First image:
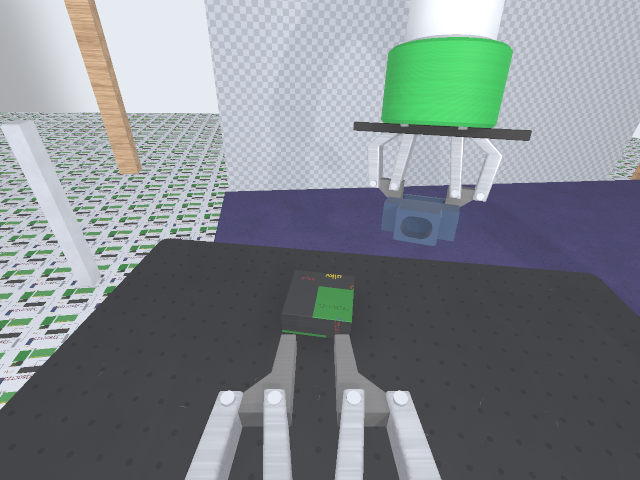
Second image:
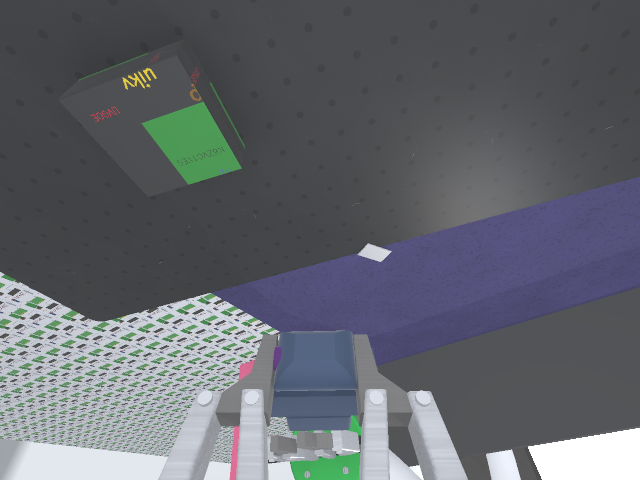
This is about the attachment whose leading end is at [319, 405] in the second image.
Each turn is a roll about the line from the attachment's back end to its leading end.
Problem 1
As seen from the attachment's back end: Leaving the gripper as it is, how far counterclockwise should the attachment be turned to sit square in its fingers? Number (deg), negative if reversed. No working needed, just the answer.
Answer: 0.0
